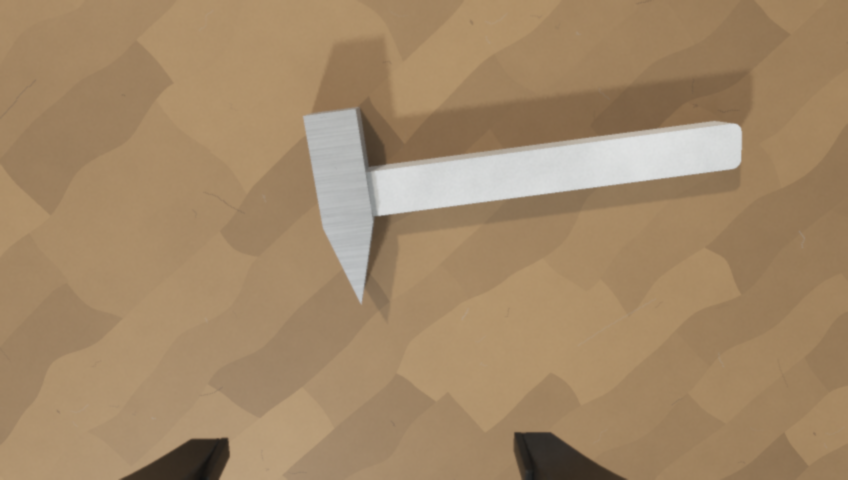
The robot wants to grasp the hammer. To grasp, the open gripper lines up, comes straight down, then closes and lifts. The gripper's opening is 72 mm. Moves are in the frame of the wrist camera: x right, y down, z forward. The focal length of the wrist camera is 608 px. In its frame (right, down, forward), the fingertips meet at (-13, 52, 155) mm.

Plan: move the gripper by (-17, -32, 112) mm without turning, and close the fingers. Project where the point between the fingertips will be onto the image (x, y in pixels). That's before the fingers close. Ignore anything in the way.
(356, 285)

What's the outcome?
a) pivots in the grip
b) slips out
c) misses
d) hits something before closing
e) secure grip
e
